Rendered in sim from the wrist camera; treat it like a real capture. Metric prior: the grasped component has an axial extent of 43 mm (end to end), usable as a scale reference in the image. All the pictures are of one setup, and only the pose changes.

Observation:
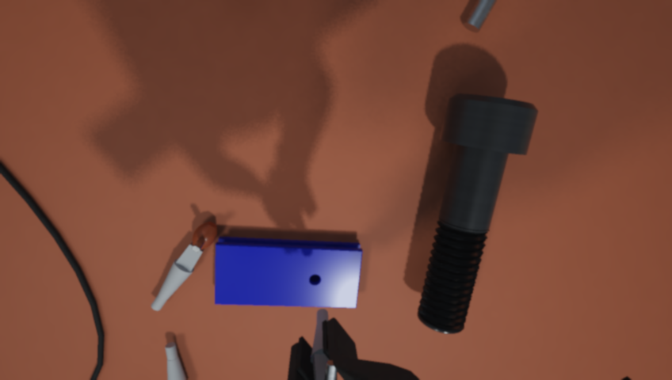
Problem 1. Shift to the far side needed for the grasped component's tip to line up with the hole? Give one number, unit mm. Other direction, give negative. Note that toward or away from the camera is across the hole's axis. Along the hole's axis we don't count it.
-1.7
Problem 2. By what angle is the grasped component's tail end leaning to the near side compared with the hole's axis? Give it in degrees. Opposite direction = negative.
-5
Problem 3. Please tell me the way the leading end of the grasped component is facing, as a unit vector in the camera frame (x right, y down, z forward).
[-0.07, -0.33, 0.94]

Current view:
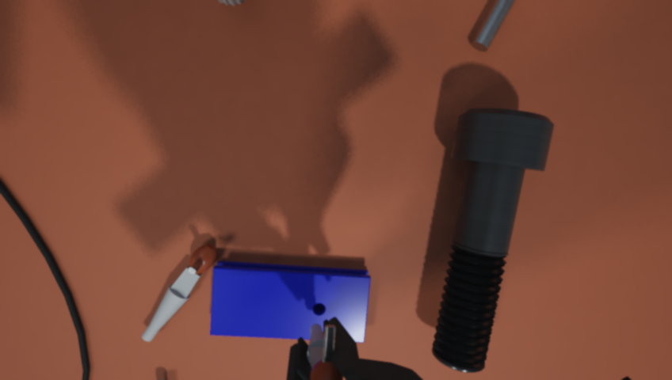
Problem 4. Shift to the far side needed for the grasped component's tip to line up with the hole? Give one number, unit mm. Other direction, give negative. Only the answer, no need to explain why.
-3.6
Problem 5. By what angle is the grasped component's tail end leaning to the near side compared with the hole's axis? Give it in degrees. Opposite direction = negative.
8
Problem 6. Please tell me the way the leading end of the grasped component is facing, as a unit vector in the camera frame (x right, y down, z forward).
[-0.13, 0.02, 0.99]

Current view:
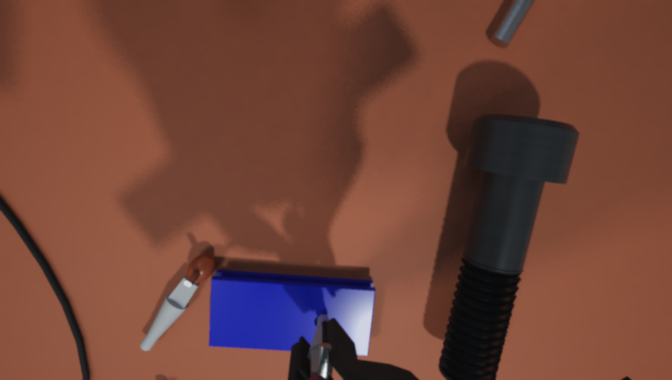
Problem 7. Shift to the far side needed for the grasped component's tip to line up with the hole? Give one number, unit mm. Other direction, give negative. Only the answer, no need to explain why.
2.0
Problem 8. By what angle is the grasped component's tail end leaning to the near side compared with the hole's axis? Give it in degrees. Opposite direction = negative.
0
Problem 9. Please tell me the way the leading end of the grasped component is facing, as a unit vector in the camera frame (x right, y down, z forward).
[-0.02, -0.17, 0.99]

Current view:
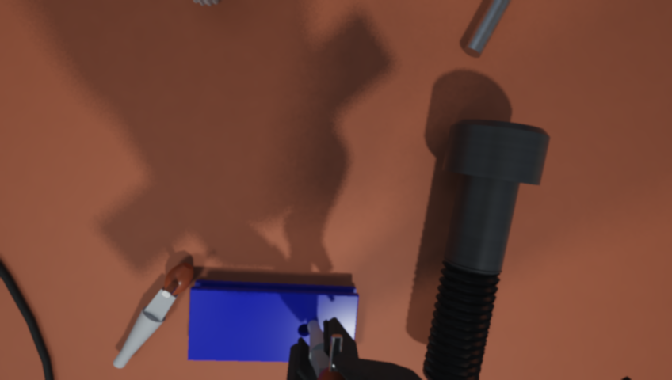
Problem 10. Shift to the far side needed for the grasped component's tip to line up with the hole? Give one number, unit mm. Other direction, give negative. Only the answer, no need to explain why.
1.5
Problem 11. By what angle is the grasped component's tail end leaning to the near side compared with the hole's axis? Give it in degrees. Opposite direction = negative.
3
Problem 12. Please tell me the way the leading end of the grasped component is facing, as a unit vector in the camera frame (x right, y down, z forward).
[-0.20, -0.07, 0.98]
